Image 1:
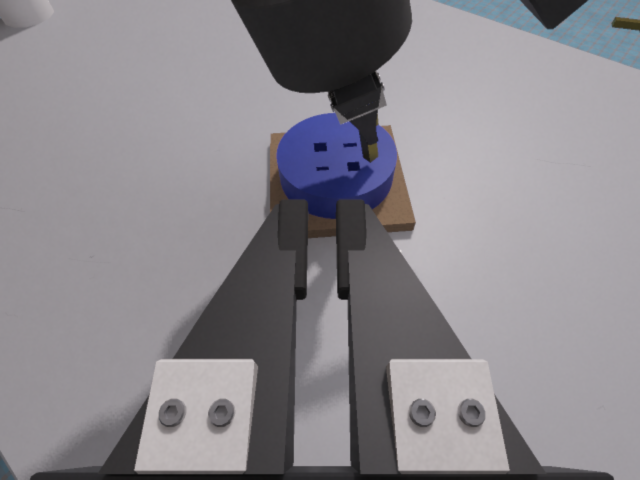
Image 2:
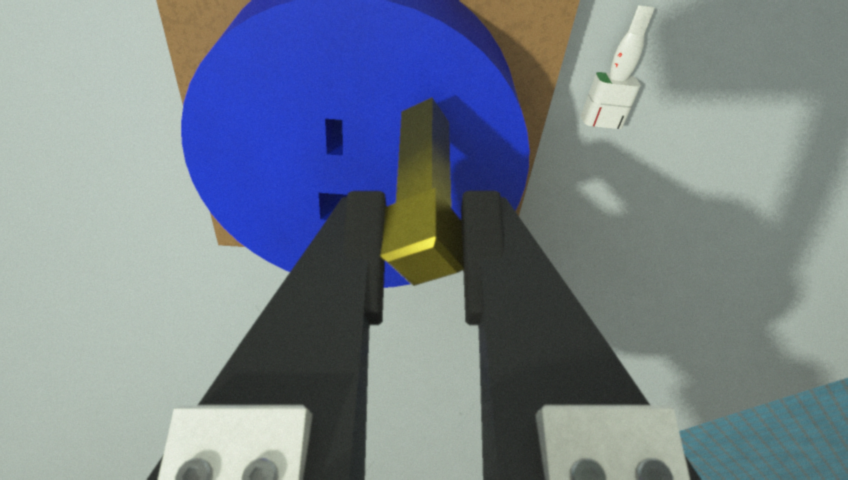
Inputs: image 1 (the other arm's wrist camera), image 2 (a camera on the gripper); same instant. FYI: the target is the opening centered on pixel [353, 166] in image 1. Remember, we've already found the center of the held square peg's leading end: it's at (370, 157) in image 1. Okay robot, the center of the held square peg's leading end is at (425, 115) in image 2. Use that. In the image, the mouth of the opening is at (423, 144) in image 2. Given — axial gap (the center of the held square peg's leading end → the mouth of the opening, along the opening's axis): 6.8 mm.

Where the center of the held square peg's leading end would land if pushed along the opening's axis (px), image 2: (425, 100)
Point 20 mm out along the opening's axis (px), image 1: (354, 144)
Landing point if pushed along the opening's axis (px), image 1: (370, 164)
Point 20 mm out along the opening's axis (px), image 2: (422, 194)
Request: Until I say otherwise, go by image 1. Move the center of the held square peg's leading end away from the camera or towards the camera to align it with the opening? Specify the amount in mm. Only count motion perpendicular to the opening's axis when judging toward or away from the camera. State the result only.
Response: 3 mm towards
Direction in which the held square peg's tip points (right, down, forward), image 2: [0.01, -0.79, 0.61]
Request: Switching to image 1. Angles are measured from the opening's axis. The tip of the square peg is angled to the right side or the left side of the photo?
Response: It is angled to the right side.
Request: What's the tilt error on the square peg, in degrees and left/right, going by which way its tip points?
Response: 10° right
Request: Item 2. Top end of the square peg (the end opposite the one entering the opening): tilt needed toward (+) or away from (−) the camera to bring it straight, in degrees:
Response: -2°
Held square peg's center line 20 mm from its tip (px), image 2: (424, 181)
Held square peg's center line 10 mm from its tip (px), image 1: (369, 147)
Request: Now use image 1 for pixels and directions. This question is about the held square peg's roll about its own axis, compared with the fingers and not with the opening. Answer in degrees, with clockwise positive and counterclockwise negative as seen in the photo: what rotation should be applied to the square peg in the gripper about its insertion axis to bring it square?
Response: +30°
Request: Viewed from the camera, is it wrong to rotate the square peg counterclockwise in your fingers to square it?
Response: Yes
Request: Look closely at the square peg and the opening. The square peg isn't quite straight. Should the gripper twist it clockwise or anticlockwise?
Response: clockwise
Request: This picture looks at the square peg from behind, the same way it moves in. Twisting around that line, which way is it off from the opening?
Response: Counterclockwise.
